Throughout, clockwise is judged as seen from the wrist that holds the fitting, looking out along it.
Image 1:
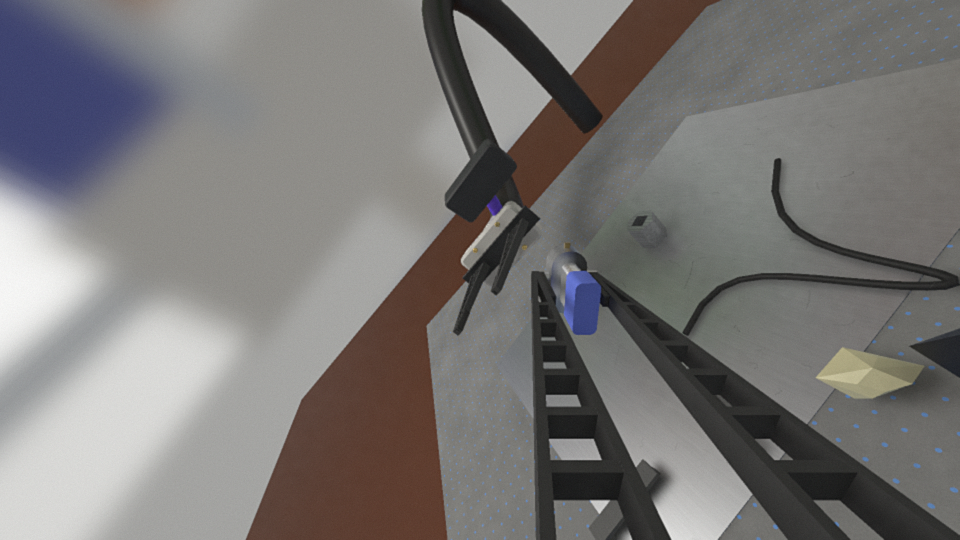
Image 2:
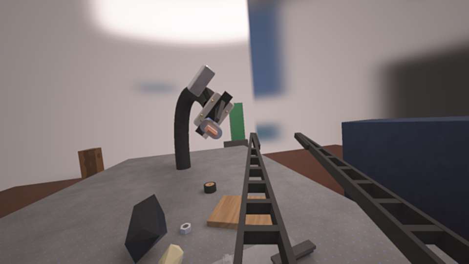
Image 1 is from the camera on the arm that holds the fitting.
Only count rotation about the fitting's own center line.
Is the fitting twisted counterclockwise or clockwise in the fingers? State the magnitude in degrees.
1.8 degrees counterclockwise
